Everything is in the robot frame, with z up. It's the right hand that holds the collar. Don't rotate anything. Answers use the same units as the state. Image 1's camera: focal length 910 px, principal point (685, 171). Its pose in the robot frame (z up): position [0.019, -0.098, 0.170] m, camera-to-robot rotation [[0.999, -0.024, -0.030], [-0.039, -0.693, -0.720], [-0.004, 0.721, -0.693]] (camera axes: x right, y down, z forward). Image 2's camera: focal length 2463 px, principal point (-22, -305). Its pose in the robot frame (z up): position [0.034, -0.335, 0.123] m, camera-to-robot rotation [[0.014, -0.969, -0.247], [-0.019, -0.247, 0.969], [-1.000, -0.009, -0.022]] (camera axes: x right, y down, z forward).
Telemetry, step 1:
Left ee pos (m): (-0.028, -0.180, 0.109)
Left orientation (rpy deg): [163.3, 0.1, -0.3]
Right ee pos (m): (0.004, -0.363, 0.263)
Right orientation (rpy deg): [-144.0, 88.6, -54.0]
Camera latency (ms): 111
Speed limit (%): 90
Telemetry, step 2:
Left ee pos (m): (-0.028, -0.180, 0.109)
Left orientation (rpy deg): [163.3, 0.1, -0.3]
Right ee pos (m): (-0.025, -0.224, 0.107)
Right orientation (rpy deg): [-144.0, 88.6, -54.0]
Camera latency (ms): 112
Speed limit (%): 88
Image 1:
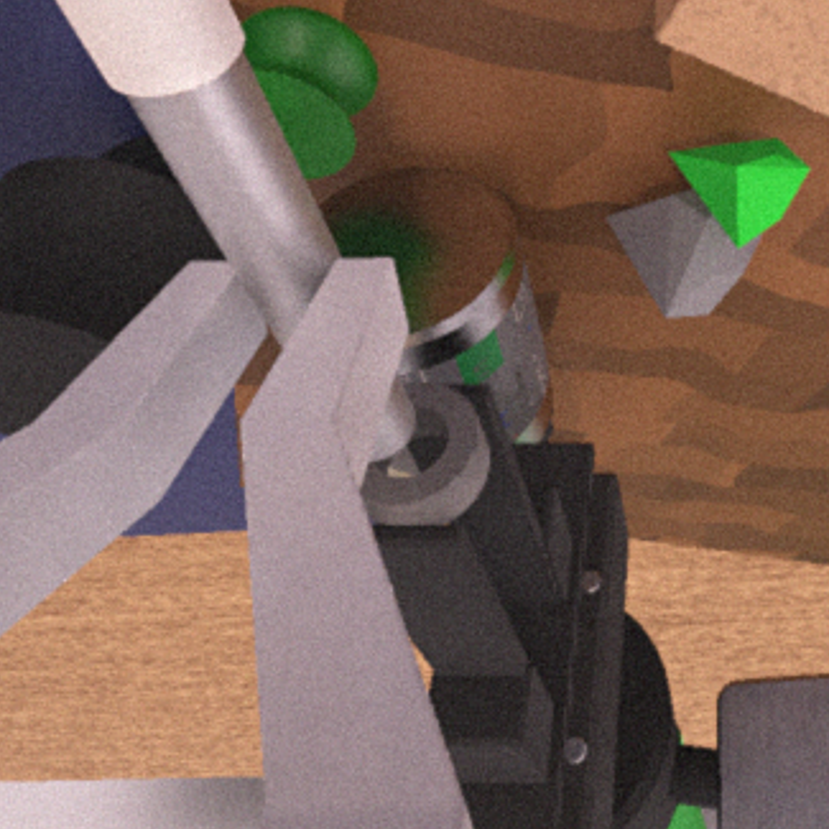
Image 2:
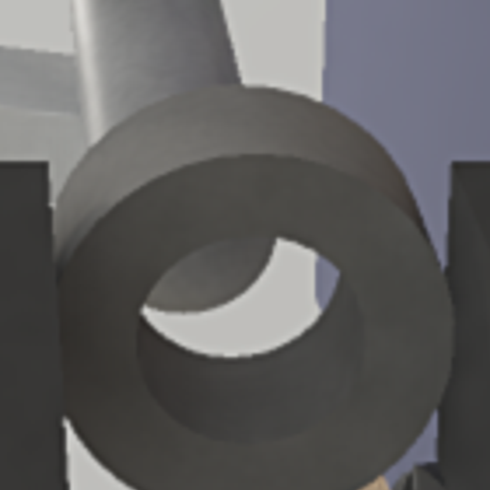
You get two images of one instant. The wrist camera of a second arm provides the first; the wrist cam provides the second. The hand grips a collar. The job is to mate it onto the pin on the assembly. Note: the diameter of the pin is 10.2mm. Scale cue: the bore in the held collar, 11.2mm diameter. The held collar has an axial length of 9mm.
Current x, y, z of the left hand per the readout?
(-0.028, -0.180, 0.109)
